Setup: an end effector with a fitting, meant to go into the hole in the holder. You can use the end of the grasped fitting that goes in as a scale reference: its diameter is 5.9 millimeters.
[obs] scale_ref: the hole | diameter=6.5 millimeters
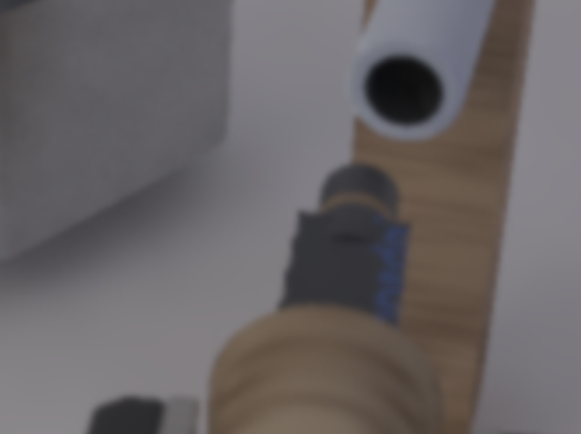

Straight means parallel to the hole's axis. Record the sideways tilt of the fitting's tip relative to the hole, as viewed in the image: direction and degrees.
Left, 6°
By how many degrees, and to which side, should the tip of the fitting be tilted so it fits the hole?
6° to the right
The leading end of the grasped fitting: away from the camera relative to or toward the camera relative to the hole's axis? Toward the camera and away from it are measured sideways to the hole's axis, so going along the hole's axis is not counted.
Away
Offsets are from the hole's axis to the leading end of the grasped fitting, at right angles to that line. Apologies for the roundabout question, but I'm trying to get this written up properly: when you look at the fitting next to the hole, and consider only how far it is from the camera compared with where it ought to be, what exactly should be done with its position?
Move it closer to the camera
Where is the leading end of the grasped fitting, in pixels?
(360, 195)
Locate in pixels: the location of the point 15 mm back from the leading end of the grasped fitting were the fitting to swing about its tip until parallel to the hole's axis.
(318, 307)
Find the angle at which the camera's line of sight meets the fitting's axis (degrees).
32
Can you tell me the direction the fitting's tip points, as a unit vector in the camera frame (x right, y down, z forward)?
[0.15, -0.51, 0.85]
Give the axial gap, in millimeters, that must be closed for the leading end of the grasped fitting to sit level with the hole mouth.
12 mm
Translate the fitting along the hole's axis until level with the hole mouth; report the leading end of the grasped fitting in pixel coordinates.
(388, 120)
